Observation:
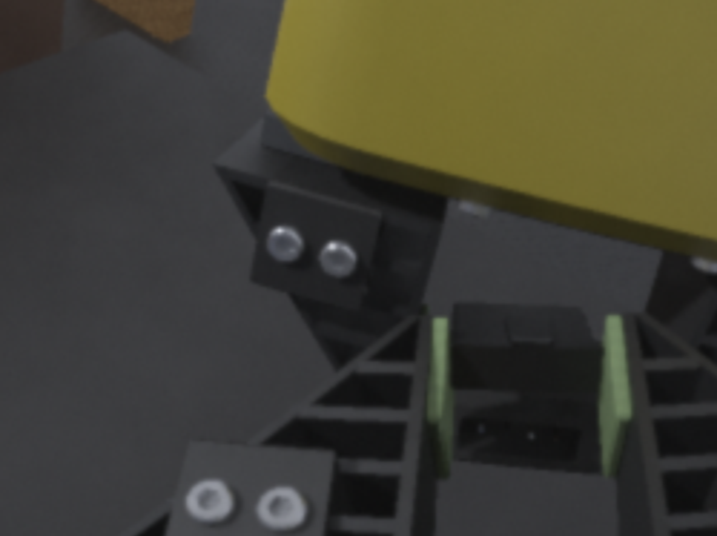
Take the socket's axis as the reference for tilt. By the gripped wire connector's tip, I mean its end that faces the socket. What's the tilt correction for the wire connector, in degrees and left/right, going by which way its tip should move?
6° right
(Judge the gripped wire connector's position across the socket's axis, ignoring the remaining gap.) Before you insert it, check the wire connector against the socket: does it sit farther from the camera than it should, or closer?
Closer
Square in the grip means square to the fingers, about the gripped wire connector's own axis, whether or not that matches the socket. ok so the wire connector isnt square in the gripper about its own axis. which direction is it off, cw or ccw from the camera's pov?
cw
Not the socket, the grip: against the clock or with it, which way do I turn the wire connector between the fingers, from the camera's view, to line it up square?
against
